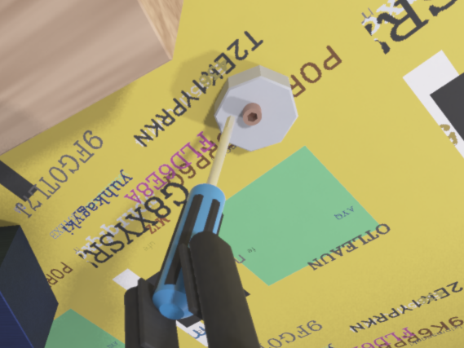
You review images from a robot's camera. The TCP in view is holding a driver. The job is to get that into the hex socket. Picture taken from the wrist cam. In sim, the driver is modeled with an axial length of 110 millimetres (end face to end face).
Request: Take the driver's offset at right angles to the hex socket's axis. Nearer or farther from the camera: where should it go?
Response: farther

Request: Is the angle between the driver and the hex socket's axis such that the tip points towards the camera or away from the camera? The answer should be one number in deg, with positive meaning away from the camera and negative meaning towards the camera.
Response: -2

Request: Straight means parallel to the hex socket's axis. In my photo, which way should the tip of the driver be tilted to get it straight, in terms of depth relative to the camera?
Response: Away from the camera

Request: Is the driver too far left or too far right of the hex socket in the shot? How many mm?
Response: Left, 9.1 mm

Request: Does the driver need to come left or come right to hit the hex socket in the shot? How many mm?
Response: Right, 9.1 mm

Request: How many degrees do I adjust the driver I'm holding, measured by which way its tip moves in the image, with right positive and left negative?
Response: -10°

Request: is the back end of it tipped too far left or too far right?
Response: left

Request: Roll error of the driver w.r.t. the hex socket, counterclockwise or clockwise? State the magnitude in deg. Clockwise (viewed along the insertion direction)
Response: Can't tell exactly from this view: somewhere between 24 degrees clockwise and 6 degrees counterclockwise. A closer look or another angle would help.

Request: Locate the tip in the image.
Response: (231, 118)

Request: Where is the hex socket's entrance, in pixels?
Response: (252, 117)

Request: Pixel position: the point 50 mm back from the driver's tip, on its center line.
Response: (209, 188)

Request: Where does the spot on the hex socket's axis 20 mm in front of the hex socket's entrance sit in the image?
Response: (254, 139)

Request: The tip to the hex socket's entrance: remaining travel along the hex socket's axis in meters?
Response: 0.0061 m

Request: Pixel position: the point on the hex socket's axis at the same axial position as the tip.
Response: (252, 123)

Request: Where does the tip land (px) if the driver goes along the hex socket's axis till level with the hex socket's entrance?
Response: (231, 112)

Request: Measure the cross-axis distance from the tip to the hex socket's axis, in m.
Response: 0.0099 m
